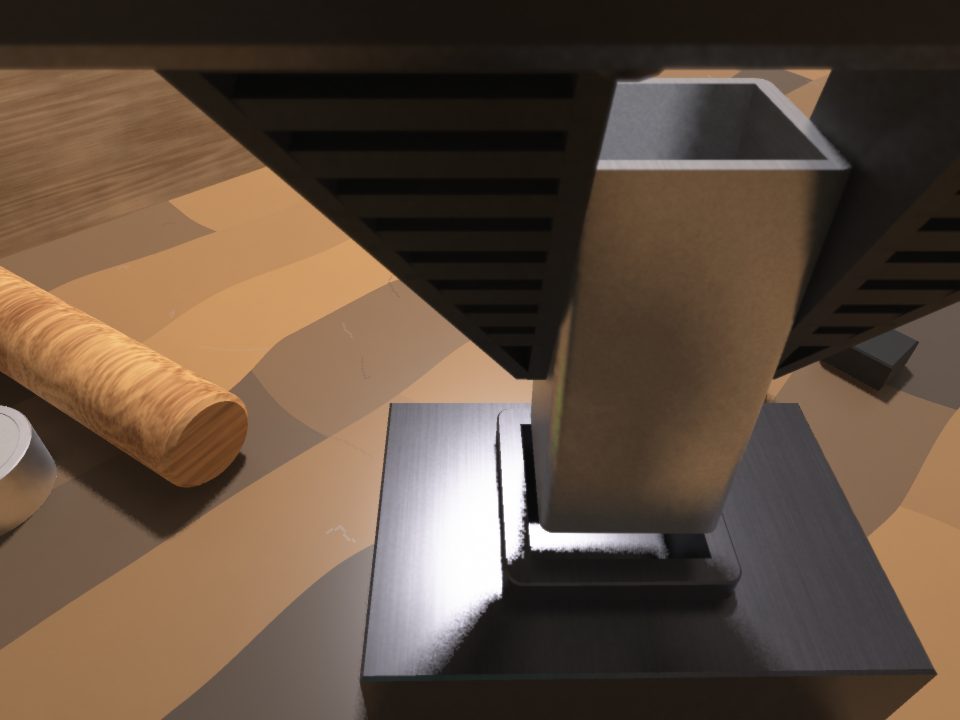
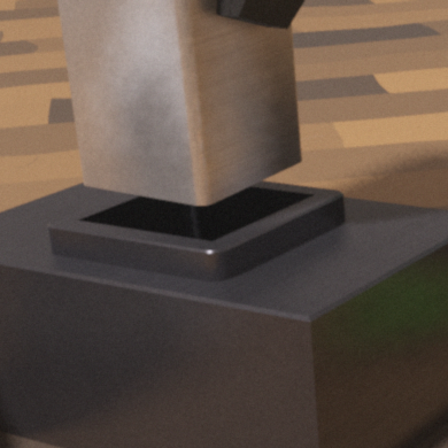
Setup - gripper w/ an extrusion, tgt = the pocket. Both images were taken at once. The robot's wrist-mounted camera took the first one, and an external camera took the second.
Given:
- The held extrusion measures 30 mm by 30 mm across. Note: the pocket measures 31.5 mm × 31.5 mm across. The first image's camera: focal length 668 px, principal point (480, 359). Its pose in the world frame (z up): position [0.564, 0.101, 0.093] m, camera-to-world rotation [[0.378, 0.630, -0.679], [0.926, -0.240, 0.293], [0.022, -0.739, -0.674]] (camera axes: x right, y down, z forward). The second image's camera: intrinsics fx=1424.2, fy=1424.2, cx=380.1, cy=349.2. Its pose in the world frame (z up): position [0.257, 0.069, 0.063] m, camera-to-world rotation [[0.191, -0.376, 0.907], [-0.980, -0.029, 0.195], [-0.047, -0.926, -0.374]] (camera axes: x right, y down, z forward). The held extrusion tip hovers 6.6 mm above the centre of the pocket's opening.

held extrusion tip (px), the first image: (616, 464)
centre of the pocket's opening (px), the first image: (607, 485)
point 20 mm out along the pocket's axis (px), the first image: (625, 413)
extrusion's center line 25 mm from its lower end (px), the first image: (636, 361)
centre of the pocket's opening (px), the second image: (198, 207)
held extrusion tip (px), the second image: (194, 172)
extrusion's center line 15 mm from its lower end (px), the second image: (185, 92)
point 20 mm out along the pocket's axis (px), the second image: (187, 101)
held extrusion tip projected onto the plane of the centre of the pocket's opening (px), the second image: (197, 206)
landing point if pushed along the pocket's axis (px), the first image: (610, 486)
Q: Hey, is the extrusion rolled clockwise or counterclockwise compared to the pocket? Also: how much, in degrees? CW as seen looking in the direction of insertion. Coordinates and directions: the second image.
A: 1.2° clockwise
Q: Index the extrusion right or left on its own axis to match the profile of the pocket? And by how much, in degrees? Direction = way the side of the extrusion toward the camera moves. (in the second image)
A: 1.2° right
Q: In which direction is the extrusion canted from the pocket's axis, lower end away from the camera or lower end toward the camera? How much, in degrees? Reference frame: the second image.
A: 2.5° away
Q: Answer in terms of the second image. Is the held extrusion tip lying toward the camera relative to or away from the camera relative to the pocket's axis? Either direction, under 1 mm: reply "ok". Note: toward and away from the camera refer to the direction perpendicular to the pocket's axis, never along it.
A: ok
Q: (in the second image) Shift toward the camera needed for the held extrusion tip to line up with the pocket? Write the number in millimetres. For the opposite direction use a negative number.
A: 1
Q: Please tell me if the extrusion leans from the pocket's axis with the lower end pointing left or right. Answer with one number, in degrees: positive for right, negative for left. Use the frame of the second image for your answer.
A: 0.6
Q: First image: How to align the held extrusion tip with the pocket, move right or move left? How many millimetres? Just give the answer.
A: 1 mm left
